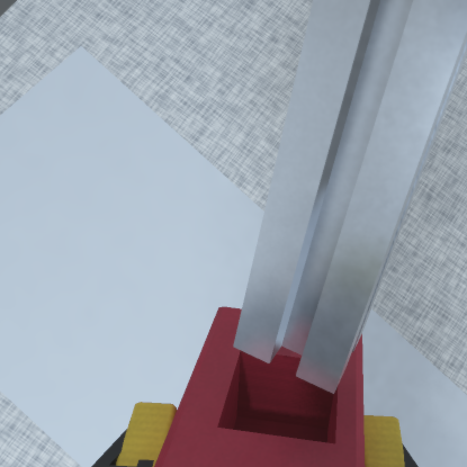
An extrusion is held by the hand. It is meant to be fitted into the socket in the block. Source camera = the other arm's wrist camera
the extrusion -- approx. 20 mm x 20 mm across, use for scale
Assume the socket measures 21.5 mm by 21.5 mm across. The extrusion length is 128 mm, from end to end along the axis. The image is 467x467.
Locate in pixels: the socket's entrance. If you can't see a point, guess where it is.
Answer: (283, 392)
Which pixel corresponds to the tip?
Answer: (302, 338)
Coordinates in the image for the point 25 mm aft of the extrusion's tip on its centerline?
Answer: (335, 229)
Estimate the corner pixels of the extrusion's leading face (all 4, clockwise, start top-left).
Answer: (276, 293), (362, 331), (333, 393), (233, 346)
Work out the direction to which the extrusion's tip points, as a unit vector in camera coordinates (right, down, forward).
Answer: [-0.24, 0.86, 0.45]
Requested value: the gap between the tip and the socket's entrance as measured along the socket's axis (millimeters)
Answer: 11.2
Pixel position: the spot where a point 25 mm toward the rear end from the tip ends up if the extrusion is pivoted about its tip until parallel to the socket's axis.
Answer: (316, 224)
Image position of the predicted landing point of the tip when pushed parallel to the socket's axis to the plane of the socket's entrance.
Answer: (296, 382)
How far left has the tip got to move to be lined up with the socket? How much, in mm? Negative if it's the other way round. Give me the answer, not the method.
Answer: 2.4
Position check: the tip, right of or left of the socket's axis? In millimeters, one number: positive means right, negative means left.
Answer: 2.4
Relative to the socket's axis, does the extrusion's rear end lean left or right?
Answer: Right
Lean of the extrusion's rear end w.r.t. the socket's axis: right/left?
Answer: Right
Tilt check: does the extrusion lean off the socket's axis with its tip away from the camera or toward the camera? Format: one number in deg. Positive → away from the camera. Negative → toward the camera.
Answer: 1
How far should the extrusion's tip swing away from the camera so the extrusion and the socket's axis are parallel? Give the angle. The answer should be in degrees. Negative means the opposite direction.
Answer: -1
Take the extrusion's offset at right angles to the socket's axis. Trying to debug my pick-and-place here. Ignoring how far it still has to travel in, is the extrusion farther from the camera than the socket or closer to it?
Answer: Farther
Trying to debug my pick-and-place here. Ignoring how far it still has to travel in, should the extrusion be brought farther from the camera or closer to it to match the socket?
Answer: Closer
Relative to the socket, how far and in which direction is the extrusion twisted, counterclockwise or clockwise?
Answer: It's twisted 16° clockwise.
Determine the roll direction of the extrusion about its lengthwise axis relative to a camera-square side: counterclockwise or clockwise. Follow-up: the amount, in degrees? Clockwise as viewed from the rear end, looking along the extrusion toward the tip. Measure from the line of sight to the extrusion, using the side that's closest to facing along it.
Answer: 10° clockwise
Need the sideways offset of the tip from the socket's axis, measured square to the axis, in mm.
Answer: 4.0
